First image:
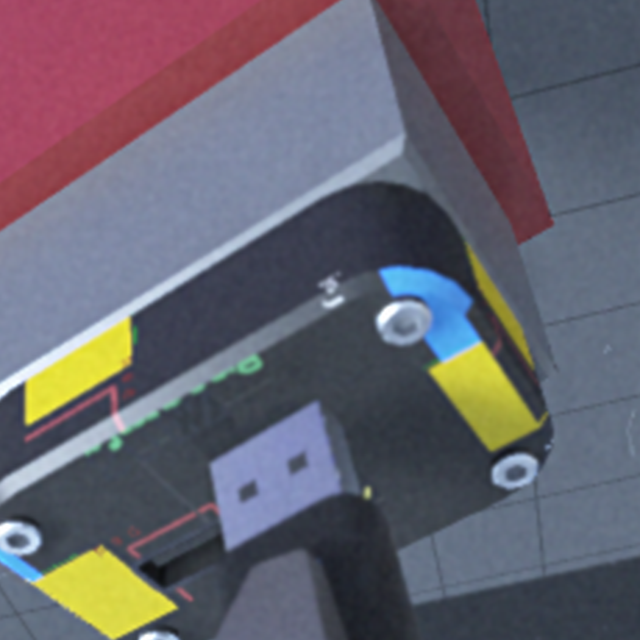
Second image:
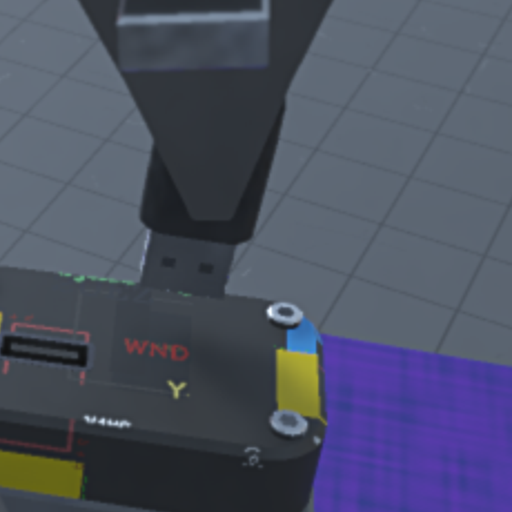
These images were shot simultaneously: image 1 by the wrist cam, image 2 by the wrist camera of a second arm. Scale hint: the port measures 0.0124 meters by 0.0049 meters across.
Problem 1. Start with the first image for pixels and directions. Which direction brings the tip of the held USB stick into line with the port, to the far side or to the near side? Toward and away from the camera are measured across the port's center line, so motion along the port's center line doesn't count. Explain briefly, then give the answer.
The first image: tip at [275, 443], port at [196, 554]
The second image: tip at [181, 283], port at [44, 350]
Let g be the gap along the axis, d the offset away from the first image's camera, and s the offset to the right in the first image
s ≈ 8.9 mm
In the first image it looks -9.6 mm out along the axis: 0.76 g + 0.65 d - 0.03 s = -9.6
In the second image it looks 12.0 mm out along the axis: 0.76 g - 0.54 d - 0.36 s = 12.0
Solving: g = 5.4 mm, d = -20.6 mm
Answer: far side

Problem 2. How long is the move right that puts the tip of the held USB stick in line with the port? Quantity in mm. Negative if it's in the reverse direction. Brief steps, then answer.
Tip at [275, 443], port at [196, 554]
Gap along the axis ≈ 5.3 mm
Pushed straight in, it lands at [270, 403]
Its miss has a component of 88.3 px right
Scale that way ≈ 9.97 px/mm
Offset = 88.3 / 9.97 = 8.9 mm
Answer: -8.9

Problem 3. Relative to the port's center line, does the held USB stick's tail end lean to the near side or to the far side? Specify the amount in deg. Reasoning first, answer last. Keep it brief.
Tip at [275, 443]
10 mm back along its center line: [294, 526]
If it were straight, that would be at [285, 525]
The difference has a component of 3.1 px to the far side
At about 7.66 px/mm, that's 3.1 / 7.66 = 0.4 mm
Its tail end leans asin(0.4 / 10) = 2° that way, so its tip points to the near side
Answer: far side, 2°

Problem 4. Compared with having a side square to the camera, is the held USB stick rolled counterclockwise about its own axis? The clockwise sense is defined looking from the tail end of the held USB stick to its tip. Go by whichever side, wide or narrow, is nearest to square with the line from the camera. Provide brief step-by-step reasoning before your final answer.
Across its tip, its midline runs from [222, 474] to [330, 412]
Square to the camera, that would run from [211, 458] to [339, 428]
So it's rolled about 24° counterclockwise
Answer: yes
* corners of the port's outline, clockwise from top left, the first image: [135, 566], [230, 517], [256, 541], [163, 589]
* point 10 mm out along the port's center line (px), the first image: [201, 628]
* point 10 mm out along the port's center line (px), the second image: [49, 297]
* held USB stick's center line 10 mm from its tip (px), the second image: [193, 232]
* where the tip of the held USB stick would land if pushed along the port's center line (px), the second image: [176, 311]
